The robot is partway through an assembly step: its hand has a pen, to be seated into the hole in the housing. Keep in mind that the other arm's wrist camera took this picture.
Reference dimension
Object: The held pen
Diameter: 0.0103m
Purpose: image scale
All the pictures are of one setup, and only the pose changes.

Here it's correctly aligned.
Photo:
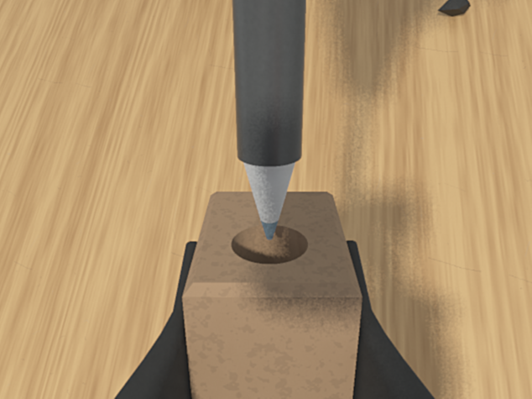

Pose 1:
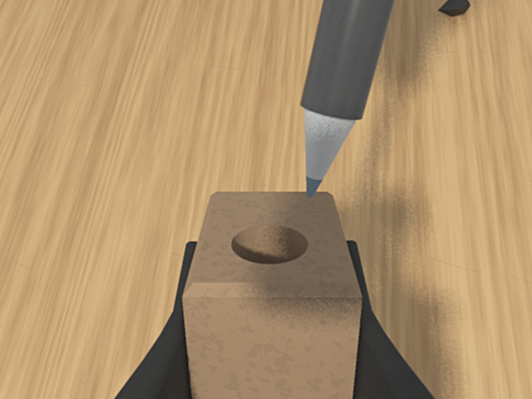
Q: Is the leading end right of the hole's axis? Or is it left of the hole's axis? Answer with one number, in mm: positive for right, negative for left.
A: 6.7

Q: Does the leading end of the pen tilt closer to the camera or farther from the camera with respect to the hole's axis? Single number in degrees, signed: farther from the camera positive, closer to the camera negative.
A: -3

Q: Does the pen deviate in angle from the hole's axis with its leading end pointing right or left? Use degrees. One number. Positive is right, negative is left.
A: -11
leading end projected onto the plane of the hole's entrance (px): (308, 234)

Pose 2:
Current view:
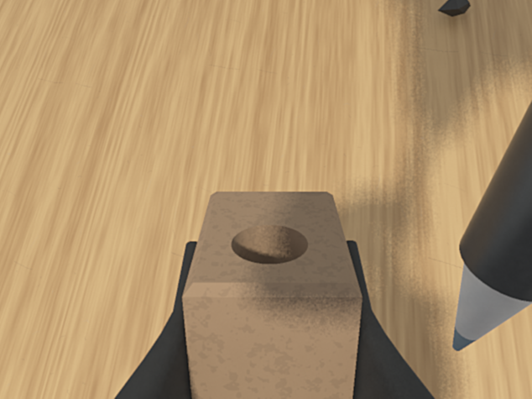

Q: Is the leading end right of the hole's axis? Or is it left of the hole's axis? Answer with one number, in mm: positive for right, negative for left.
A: 27.4

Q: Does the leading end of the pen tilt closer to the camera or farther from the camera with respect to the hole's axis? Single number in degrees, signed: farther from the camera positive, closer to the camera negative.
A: 12

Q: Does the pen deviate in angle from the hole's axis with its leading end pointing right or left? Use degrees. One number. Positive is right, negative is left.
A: -9
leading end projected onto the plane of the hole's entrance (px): (456, 349)

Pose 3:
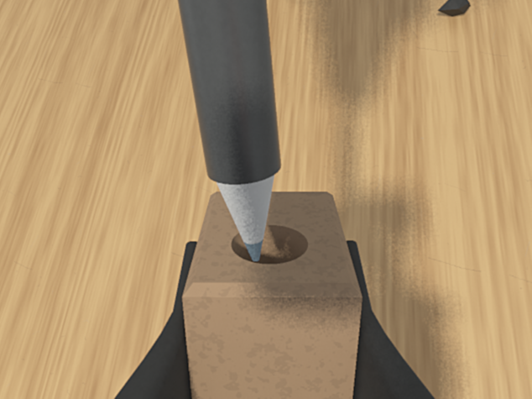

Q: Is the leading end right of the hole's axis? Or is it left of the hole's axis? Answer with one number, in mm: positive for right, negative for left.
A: -2.2

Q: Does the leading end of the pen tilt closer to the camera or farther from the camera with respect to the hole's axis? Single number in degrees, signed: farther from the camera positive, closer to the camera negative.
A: 2

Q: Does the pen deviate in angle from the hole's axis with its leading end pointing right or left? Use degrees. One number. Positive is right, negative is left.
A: 5
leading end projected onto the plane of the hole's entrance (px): (256, 274)

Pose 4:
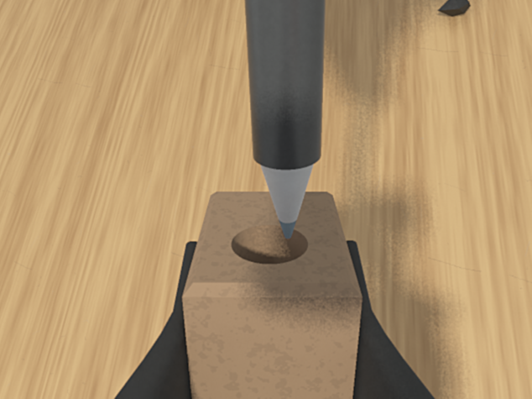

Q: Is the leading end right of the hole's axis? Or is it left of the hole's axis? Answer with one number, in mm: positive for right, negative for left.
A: 3.1

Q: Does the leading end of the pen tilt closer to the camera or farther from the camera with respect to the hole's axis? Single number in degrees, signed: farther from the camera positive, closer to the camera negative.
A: 6

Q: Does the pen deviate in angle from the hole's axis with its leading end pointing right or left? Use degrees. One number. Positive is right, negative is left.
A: 2
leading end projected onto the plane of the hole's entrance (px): (287, 249)
